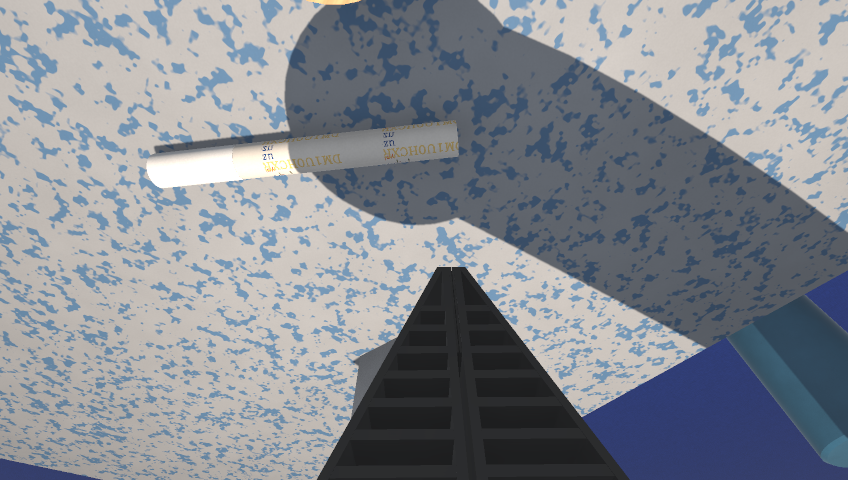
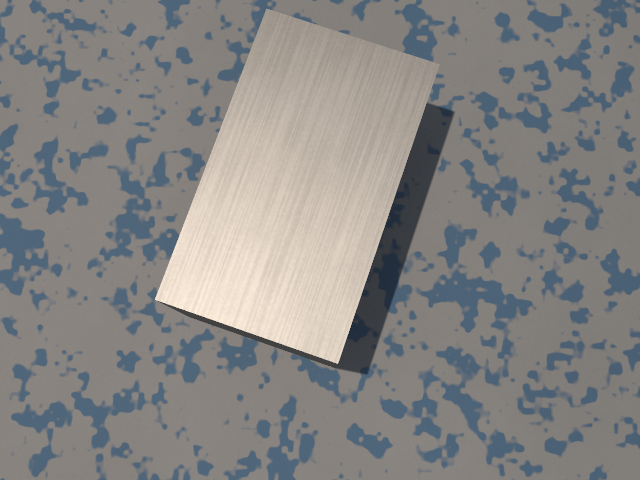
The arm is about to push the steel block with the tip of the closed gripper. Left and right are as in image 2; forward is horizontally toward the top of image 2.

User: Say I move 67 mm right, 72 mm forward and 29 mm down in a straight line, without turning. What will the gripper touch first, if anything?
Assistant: Nothing
